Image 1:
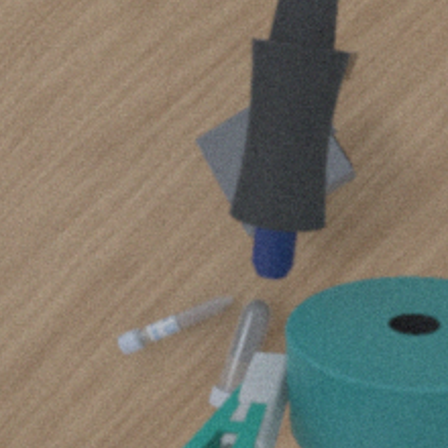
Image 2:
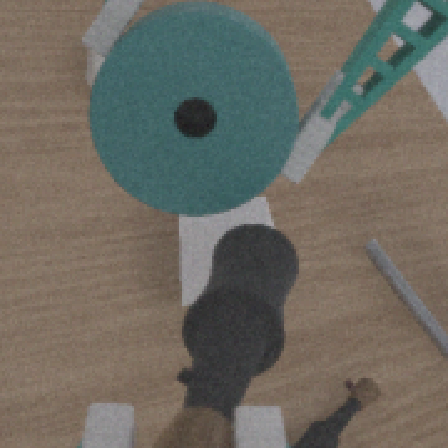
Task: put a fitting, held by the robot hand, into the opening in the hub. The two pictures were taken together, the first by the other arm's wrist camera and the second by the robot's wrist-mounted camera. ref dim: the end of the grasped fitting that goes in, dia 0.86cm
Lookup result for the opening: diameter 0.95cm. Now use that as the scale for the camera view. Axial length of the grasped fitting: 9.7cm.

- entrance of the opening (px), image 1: (414, 324)
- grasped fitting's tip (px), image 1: (271, 274)
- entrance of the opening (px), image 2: (195, 118)
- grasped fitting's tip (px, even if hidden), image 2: (261, 244)
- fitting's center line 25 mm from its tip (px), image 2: (247, 289)
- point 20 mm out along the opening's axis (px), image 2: (191, 142)
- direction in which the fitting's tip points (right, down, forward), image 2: [0.13, -0.25, 0.96]
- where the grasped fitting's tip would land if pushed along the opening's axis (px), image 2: (260, 242)
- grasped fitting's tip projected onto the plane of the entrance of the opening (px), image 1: (271, 282)

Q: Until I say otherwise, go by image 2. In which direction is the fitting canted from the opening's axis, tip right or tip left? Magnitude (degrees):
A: 8 deg right

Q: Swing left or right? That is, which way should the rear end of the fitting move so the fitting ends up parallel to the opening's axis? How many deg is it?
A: 8 deg right

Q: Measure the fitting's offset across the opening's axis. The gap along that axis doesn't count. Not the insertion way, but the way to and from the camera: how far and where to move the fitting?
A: 29.4 mm closer to the camera

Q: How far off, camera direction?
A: 29.4 mm too far from the camera.

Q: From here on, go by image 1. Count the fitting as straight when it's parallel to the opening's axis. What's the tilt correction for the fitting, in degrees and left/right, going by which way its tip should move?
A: 7° right

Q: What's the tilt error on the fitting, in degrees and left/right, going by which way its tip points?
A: 7° left
